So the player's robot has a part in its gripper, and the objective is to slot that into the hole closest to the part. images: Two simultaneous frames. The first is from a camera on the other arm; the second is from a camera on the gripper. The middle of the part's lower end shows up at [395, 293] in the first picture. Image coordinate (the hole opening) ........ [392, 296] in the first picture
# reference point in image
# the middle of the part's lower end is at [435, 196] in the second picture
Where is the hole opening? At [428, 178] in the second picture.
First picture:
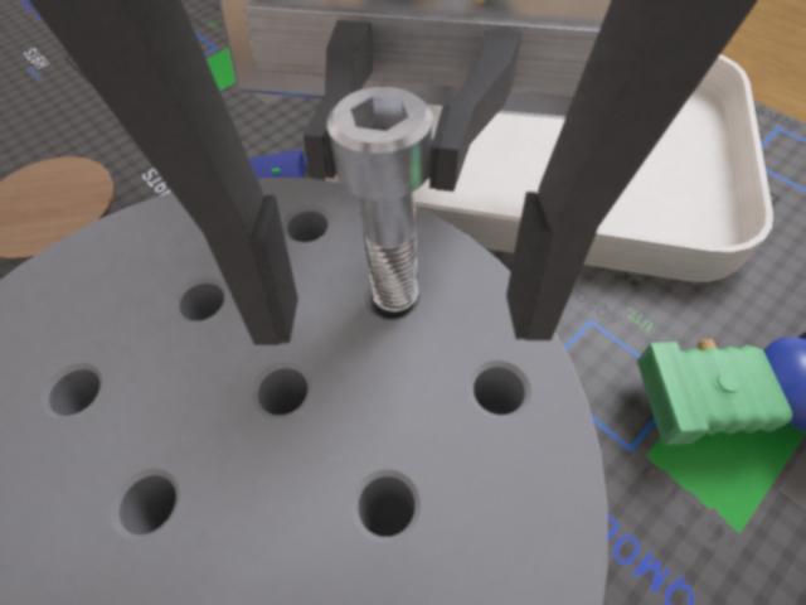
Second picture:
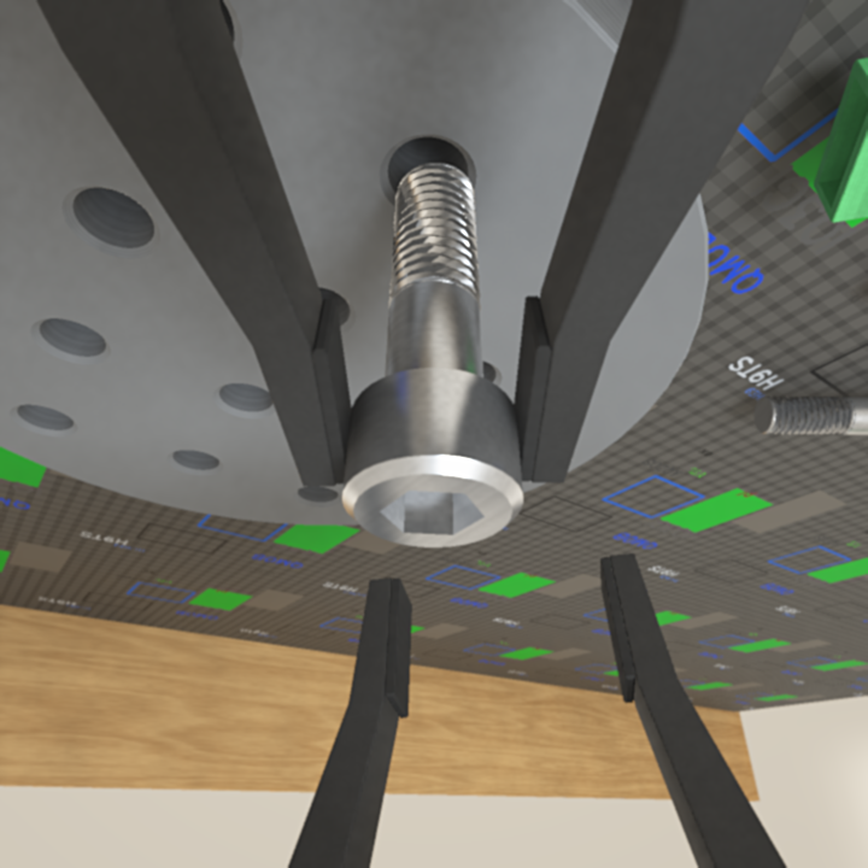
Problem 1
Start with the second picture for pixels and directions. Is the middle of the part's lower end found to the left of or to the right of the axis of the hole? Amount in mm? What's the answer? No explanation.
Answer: right, 1.5 mm
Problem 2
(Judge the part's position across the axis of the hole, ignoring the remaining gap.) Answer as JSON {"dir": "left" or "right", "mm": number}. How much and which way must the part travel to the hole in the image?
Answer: {"dir": "left", "mm": 1.5}
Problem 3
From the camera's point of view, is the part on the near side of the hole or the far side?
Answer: The far side.
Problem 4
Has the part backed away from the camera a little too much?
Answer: Yes
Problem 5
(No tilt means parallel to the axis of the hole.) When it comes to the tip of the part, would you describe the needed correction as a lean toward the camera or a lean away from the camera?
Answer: Toward
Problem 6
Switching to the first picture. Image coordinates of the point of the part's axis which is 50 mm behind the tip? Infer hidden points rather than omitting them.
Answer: [385, 182]
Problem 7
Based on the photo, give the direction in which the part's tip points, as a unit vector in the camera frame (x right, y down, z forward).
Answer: [0.04, 0.58, 0.81]
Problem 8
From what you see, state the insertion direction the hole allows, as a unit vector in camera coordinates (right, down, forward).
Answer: [0.04, 0.53, 0.85]
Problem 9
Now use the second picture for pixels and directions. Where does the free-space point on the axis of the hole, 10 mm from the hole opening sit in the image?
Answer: [427, 212]
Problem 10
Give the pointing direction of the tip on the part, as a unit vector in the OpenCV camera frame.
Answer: [0.01, -0.82, 0.57]
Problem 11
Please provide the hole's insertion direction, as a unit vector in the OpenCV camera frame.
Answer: [0.00, -0.86, 0.52]
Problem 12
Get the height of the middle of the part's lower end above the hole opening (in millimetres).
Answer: 4.1 mm
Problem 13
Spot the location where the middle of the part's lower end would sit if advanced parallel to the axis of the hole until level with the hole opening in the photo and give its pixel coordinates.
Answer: [435, 183]
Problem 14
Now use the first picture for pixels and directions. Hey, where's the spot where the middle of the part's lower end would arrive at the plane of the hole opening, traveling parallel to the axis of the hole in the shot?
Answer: [396, 299]
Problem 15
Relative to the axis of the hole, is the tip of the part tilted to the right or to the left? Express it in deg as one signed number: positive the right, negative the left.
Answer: -1
